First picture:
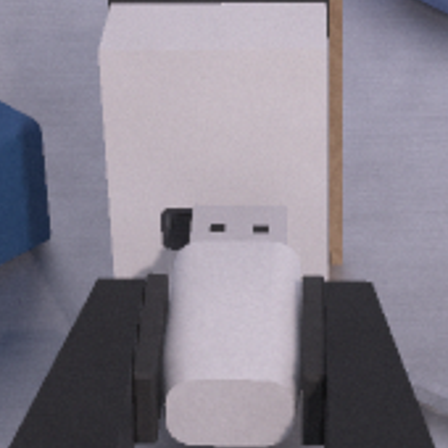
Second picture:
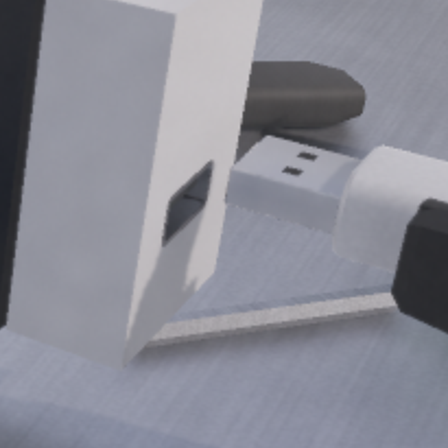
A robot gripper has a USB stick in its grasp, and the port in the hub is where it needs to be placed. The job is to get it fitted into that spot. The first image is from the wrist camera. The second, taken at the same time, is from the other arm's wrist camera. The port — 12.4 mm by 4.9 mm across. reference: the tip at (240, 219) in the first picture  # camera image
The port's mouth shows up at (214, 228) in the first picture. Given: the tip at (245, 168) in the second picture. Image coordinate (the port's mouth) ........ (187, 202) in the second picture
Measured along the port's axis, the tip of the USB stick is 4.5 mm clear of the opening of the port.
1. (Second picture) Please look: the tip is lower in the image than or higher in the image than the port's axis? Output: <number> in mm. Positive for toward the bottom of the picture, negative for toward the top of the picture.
-5.4
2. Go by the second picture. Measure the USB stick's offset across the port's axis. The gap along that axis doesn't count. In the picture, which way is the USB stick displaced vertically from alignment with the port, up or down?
Up
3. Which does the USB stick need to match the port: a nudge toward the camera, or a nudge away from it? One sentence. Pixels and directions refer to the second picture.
It needs a nudge toward the camera.
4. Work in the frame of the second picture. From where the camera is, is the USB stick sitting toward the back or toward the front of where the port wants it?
back
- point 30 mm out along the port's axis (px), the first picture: (201, 373)
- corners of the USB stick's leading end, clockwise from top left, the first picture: (193, 203), (287, 204), (287, 234), (193, 233)
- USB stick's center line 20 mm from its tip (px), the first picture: (235, 312)
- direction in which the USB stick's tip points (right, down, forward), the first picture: [-0.01, -0.40, 0.92]
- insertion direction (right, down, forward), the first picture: [0.00, -0.41, 0.91]
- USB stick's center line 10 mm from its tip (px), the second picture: (336, 193)
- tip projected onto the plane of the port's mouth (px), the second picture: (205, 157)
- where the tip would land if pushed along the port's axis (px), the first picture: (241, 200)
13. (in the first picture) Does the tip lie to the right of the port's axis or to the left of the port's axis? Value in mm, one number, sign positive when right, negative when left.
+3.3
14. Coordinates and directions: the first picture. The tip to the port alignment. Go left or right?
left
